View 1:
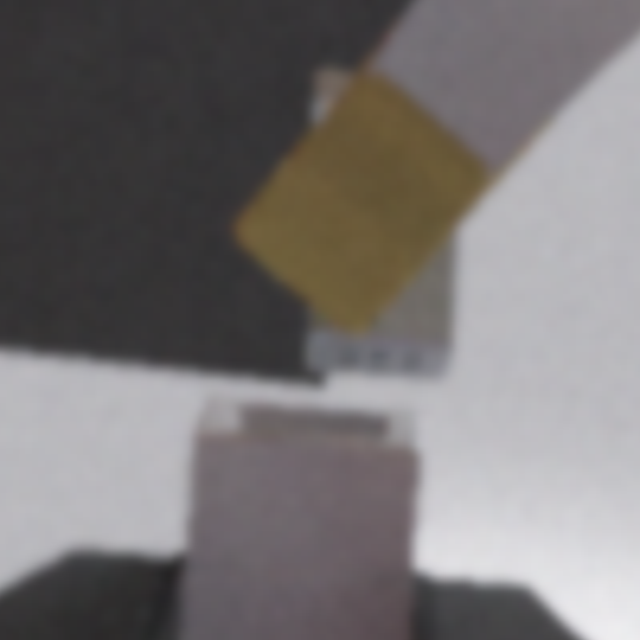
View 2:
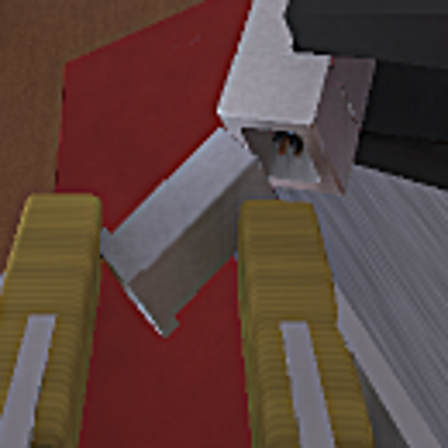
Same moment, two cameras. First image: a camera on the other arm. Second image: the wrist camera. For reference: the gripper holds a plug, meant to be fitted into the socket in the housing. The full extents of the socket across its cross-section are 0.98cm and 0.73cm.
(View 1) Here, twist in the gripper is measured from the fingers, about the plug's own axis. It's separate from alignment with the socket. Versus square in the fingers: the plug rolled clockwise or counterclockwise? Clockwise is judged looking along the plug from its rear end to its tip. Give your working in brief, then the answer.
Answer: Across its tip, its midline runs from [307, 355] to [451, 366]
Square in the fingers, that would run from [317, 369] to [443, 352]
So it's rolled about 32° counterclockwise
Answer: Counterclockwise

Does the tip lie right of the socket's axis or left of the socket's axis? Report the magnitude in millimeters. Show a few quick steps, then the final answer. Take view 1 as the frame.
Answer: Tip at [379, 360], socket at [312, 419]
Gap along the axis ≈ 3.8 mm
Pushed straight in, it lands at [375, 420]
Its miss has a component of 62.9 px right
Scale that way ≈ 15.98 px/mm
Offset = 62.9 / 15.98 = 3.9 mm
Answer: Right, 3.9 mm

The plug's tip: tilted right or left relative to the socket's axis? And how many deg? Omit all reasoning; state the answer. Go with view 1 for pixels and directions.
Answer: 0 deg

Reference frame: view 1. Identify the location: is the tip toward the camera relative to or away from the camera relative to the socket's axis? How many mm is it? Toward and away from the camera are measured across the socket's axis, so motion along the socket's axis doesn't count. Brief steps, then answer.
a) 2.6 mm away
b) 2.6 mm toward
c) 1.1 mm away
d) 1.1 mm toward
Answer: View 1: tip at [379, 360], socket at [312, 419]
View 2: tip at [252, 164], socket at [280, 155]
Let g be the gap along the axis, d the offset away from view 1's camera, and s the offset to the right in view 1
s ≈ 3.9 mm
In view 1 it looks 3.9 mm out along the axis: 0.98 g + 0.22 d = 3.9
In view 2 it looks -2.7 mm across the axis (right is positive): -0.9 d - 0.43 s = -2.7
Solving: g = 3.7 mm, d = 1.1 mm
Answer: c

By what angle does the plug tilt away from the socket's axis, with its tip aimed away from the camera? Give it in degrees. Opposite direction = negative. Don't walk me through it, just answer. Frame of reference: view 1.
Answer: -31
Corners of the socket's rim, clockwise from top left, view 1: [238, 401], [391, 413], [389, 438], [229, 426]
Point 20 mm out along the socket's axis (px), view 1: [334, 100]
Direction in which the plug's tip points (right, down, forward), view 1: [-0.08, 0.96, -0.28]
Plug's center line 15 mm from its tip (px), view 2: [150, 267]
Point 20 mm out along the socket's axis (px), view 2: [230, 334]
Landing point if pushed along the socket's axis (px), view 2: [261, 133]

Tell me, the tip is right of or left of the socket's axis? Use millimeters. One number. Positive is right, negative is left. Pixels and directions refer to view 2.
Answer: -2.7

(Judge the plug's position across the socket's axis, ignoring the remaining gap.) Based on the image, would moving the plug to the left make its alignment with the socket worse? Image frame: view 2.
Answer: Yes

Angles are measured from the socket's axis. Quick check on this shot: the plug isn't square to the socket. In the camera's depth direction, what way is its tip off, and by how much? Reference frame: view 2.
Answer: Toward the camera, 15°

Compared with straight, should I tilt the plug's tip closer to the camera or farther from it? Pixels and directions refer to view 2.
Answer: Farther from the camera.
